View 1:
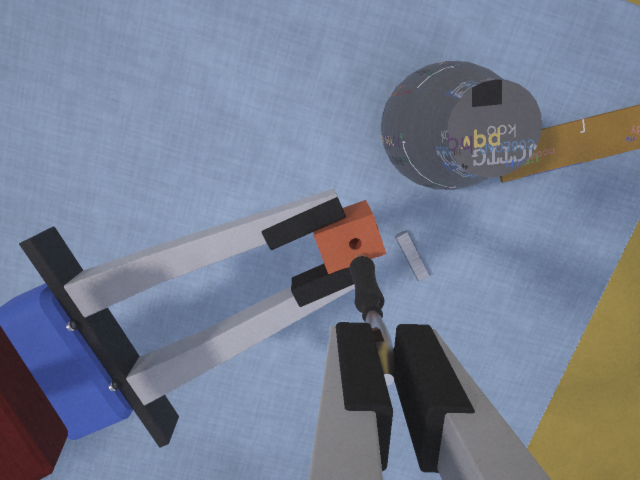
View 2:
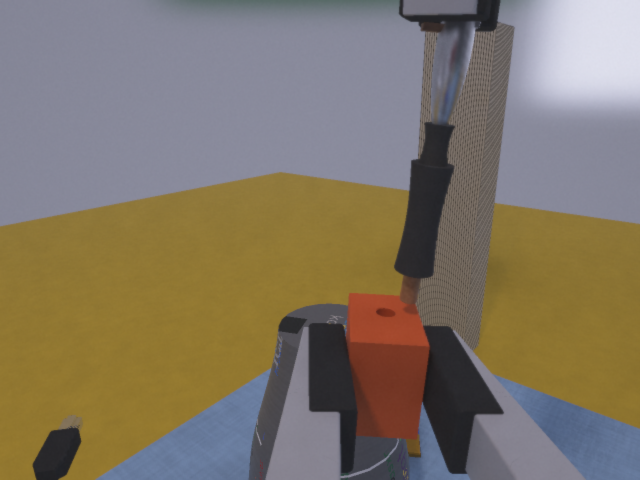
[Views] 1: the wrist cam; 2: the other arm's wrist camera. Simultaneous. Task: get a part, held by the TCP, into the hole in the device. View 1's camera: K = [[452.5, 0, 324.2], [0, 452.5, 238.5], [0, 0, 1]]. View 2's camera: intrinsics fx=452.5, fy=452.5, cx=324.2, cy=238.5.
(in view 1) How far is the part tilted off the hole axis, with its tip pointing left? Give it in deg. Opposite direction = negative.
-2
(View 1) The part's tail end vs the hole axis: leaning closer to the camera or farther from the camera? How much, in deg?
3° farther
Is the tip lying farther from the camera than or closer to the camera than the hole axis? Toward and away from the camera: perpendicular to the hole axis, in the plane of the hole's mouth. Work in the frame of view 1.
Farther
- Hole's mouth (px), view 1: (355, 244)
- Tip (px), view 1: (360, 259)
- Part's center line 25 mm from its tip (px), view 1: (366, 285)
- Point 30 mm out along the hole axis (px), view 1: (363, 269)
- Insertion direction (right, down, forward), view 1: [-0.03, -0.30, 0.95]
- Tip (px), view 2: (408, 300)
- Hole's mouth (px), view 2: (385, 311)
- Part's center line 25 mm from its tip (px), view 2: (424, 211)
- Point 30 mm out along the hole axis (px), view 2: (396, 205)
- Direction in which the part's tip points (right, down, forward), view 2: [-0.09, 0.93, 0.35]
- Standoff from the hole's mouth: 4 mm
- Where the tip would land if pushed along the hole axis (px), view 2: (406, 313)
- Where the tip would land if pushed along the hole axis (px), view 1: (359, 255)
